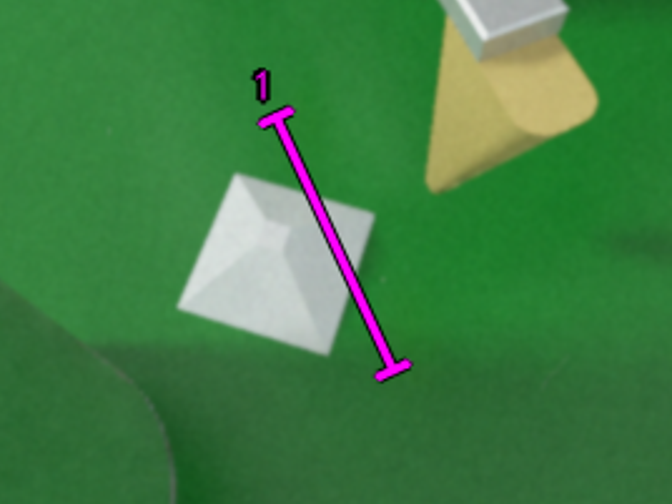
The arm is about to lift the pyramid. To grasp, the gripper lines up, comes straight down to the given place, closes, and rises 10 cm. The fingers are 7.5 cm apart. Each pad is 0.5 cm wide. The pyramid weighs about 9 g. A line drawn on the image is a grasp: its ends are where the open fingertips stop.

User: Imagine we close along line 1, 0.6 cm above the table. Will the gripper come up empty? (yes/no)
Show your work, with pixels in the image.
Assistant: Open fingertips: [276, 117] and [393, 370]
Way in: clear.
The fingers overlap it by 0.5 cm from their tips.
They meet a corner or a slope.
That's too steep for friction to hold.
Answer: yes
